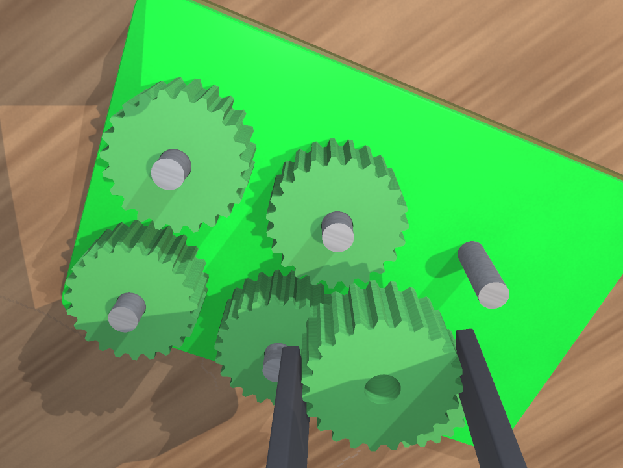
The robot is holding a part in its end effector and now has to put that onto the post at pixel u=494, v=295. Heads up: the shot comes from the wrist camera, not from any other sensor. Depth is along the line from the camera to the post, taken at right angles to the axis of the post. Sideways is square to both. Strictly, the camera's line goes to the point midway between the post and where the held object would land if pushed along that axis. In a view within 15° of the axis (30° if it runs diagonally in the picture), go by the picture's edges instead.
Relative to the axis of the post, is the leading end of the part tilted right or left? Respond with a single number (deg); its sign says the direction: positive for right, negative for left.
-1.3
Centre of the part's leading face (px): [374, 344]
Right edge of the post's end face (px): [509, 291]
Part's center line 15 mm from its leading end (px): [380, 378]
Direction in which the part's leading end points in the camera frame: [-0.01, -0.41, 0.91]
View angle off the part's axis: 35.6°
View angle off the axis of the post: 34.3°
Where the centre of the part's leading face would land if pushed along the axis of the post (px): [371, 327]
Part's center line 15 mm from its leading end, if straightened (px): [379, 379]
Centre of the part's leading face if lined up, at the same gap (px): [502, 311]
